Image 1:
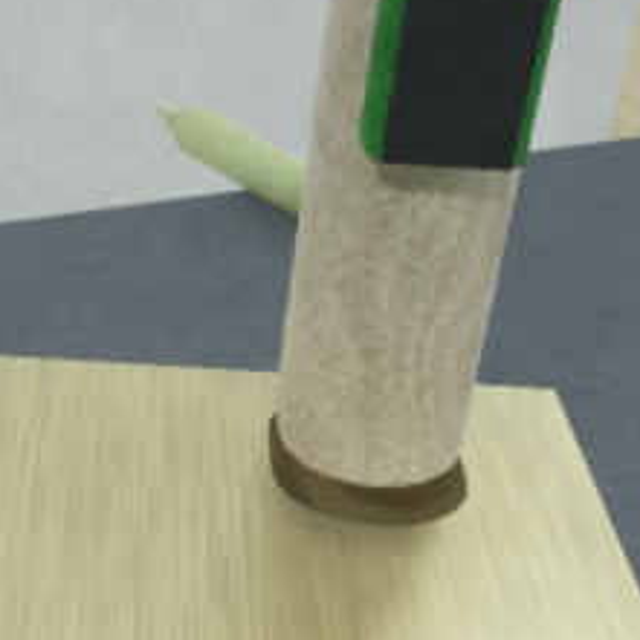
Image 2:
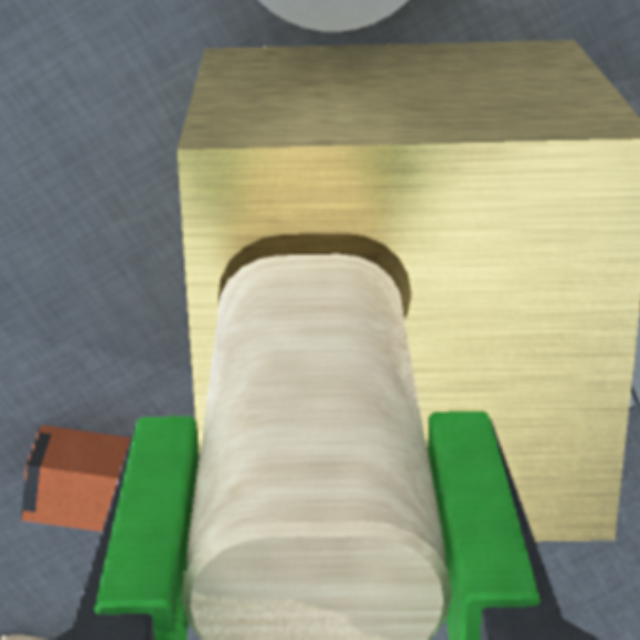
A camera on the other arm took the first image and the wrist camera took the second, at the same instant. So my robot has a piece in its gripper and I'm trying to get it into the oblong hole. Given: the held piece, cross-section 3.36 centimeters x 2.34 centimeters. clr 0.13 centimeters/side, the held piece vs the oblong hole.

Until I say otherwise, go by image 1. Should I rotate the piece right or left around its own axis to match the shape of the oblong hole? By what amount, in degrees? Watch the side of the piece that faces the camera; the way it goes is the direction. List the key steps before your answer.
Across its tip, its midline runs from (285, 423) to (442, 433)
Matched to the oblong hole, that would run from (285, 423) to (442, 433)
So it's rolled about 0°
So: 0°
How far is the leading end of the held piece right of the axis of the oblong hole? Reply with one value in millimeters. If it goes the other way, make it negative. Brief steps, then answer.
Tip at (364, 428), oblong hole at (365, 456)
Gap along the axis ≈ 3.6 mm
Pushed straight in, it lands at (359, 452)
Its miss has a component of 6.1 px left
Scale that way ≈ 7.49 px/mm
Offset = 6.1 / 7.49 = 0.8 mm
So: -0.8
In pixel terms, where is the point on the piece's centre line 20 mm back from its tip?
(388, 287)
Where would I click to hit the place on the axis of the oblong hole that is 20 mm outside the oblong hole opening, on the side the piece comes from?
(389, 317)
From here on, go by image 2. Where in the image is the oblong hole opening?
(314, 296)
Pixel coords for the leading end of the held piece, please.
(310, 309)
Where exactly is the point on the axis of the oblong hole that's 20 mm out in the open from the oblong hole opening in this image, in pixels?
(316, 352)
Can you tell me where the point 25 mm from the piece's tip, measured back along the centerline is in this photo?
(311, 384)
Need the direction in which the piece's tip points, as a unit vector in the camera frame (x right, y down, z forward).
[0.00, -0.39, 0.92]
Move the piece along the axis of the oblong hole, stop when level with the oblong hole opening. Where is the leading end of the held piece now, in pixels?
(310, 299)
